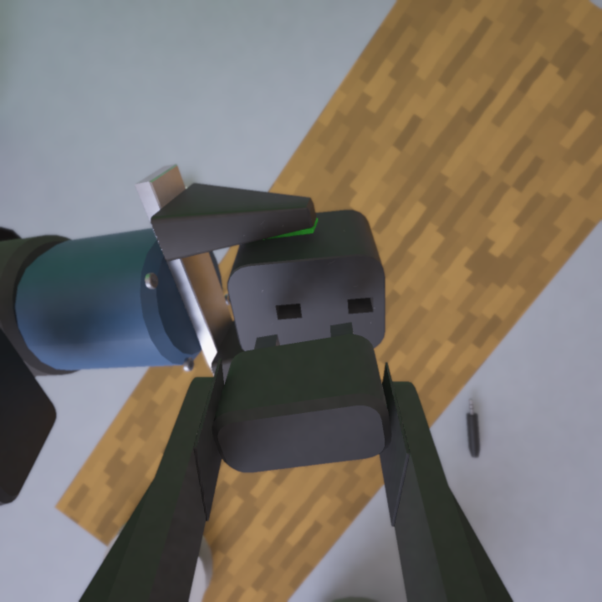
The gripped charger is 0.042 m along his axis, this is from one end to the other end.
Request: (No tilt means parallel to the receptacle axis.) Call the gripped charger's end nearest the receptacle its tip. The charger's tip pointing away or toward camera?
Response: away

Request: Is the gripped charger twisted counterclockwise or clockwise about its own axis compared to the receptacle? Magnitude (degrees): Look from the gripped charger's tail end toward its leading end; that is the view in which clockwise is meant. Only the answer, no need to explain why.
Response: Counterclockwise, 6°

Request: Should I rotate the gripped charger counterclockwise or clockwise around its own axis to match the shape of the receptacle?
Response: Clockwise

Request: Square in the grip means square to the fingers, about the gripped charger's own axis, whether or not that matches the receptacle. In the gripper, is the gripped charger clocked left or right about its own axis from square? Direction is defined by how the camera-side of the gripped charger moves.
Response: Left

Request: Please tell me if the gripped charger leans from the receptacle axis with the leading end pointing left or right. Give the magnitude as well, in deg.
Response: Right, 1°

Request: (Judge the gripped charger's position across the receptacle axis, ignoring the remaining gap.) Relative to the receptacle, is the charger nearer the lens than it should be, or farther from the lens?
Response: Farther

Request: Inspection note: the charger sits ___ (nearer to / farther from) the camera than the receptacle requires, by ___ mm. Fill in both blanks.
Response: Farther from, 3.6 mm

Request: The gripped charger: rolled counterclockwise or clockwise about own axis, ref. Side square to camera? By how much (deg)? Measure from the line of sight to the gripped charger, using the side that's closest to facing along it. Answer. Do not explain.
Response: Counterclockwise, 13°

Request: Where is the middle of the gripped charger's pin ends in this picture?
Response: (304, 334)

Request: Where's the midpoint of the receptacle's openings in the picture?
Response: (324, 308)

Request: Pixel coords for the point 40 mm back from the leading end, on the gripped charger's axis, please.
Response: (301, 433)

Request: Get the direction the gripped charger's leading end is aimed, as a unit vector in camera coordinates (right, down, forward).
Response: [0.04, -0.46, 0.89]

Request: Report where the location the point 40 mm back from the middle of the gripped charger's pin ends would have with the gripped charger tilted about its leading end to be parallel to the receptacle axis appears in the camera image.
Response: (303, 445)

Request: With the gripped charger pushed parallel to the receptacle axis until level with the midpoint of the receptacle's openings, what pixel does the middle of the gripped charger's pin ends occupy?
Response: (305, 318)
